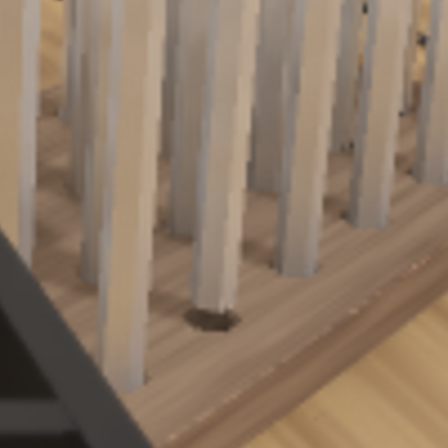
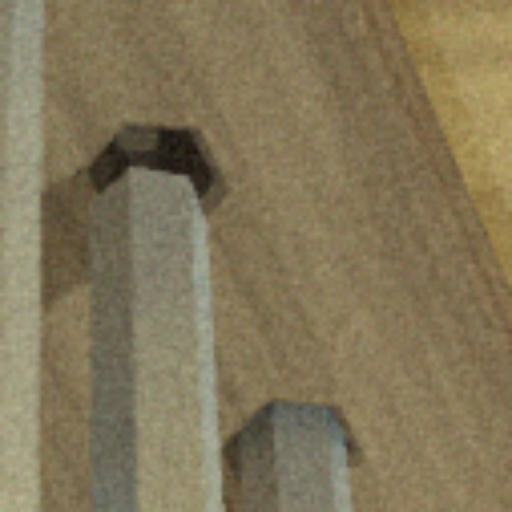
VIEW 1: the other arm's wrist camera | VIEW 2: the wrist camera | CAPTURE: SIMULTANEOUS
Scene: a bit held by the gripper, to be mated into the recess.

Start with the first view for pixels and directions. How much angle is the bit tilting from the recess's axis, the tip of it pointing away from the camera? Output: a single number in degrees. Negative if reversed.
0.0
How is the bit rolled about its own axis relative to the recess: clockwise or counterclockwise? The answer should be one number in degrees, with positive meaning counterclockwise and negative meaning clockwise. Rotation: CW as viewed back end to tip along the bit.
-6.1
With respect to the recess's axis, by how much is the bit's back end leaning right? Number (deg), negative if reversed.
0.0
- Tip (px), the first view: (211, 303)
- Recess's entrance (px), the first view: (211, 317)
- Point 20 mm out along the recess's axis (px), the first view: (221, 197)
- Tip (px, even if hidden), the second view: (148, 210)
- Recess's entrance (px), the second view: (150, 184)
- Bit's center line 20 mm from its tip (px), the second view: (155, 436)
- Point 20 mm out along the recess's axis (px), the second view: (158, 405)
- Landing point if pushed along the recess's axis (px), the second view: (147, 185)
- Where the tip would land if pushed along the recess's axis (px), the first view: (210, 317)
